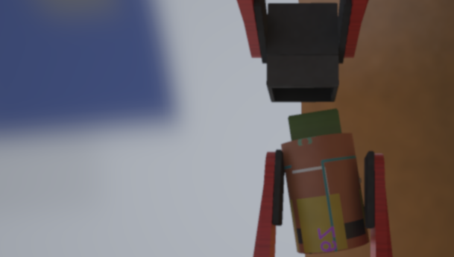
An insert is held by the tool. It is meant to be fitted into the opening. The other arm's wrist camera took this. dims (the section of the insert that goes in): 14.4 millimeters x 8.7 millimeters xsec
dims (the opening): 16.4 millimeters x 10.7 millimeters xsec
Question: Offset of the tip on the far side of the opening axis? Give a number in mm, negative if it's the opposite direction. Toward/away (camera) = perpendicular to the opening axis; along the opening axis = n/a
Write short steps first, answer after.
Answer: Tip at (312, 114), opening at (302, 94)
Gap along the axis ≈ 3.5 mm
Pushed straight in, it lands at (312, 103)
Its miss has a component of 8.3 px away from the camera
Scale that way ≈ 1.18 px/mm
Offset = 8.3 / 1.18 = 7.0 mm
So: 7.0
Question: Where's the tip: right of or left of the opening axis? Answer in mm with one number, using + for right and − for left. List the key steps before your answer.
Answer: Tip at (312, 114), opening at (302, 94)
Gap along the axis ≈ 3.5 mm
Pushed straight in, it lands at (312, 103)
Its miss has a component of 9.8 px right
Scale that way ≈ 3.49 px/mm
Offset = 9.8 / 3.49 = 2.8 mm
So: 2.8
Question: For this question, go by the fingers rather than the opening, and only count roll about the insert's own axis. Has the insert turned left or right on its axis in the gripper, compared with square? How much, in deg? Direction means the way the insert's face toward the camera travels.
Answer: Right, 2°
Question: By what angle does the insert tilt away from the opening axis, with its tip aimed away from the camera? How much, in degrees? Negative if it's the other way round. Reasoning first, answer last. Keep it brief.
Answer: If it were straight, the insert would be seen about 73° from end-on
It's seen about 80° from end-on
Its tail end leans 80 - 73 = 7° away from the camera, so its tip points toward the camera
So: -7
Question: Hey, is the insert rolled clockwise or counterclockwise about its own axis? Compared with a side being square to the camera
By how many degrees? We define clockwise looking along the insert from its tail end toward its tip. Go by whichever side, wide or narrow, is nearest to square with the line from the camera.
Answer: Clockwise, 1°
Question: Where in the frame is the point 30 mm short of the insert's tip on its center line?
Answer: (328, 215)
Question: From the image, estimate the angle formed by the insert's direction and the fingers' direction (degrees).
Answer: 14°
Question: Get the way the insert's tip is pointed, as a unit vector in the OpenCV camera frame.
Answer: [-0.15, -0.99, 0.04]
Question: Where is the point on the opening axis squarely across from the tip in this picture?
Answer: (302, 106)
